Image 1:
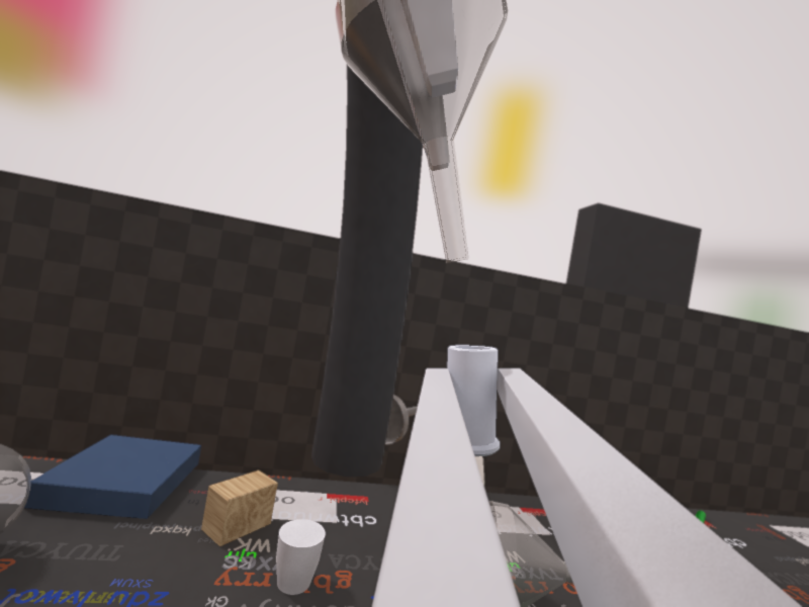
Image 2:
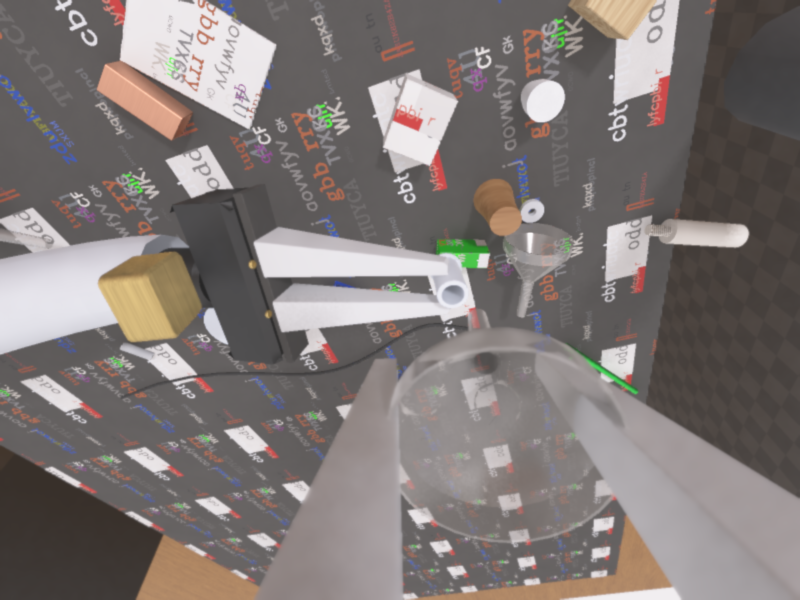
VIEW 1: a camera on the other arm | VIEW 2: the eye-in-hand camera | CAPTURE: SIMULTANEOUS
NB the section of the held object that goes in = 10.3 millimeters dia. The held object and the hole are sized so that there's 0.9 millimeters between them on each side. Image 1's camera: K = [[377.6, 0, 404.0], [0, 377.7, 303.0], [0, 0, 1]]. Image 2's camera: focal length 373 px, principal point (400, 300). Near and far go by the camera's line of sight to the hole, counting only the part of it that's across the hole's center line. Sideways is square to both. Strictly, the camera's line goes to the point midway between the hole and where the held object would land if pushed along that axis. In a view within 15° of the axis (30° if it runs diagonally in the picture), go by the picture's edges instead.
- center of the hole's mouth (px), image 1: (472, 347)
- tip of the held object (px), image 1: (457, 260)
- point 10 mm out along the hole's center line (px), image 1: (473, 318)
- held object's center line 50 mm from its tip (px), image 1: (435, 117)
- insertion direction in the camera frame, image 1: [-0.03, 1.00, -0.02]
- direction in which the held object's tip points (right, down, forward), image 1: [0.17, 0.98, 0.11]
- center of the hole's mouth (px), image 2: (453, 295)
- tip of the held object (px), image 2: (477, 317)
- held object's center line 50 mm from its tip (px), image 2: (487, 375)
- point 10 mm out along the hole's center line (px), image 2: (455, 304)
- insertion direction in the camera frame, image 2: [-0.02, -0.51, 0.86]
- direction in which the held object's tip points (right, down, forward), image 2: [0.13, -0.33, 0.93]
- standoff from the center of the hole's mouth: 3.0 cm
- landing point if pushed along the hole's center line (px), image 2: (465, 285)
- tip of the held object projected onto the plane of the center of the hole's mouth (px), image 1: (455, 345)
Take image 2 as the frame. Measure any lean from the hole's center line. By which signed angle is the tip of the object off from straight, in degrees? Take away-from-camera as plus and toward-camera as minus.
+13°
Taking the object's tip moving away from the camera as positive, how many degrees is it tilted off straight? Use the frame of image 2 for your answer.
13°
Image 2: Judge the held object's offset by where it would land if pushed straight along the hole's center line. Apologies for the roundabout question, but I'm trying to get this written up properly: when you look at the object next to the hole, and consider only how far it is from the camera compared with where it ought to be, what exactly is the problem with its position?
It's too close to the camera
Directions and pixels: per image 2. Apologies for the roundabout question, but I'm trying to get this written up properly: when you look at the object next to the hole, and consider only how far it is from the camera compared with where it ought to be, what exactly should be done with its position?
Move it farther from the camera
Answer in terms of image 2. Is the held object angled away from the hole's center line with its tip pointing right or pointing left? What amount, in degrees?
right, 4 degrees
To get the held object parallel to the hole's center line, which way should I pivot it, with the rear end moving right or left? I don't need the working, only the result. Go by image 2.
right
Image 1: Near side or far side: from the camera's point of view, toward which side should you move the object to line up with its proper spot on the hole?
Near side
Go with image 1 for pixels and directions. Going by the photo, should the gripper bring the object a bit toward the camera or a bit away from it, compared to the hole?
A bit toward the camera, 6 mm.
